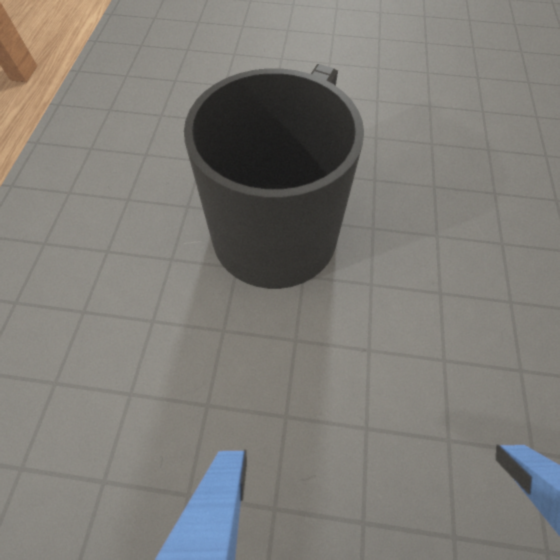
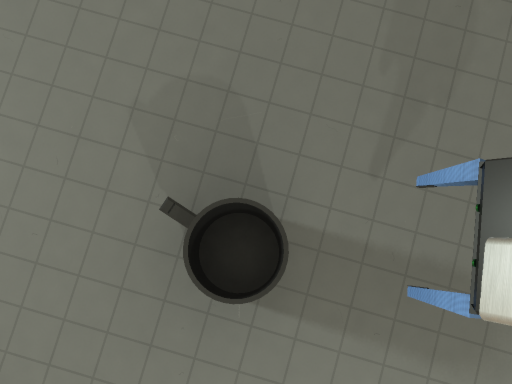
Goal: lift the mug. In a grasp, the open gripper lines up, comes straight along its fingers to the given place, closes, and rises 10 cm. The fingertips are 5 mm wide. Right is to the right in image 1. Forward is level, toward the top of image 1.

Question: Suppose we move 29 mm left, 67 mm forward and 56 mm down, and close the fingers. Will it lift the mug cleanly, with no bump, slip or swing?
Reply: No

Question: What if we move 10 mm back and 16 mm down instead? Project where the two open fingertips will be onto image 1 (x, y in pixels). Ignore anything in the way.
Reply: [249, 494] and [477, 489]
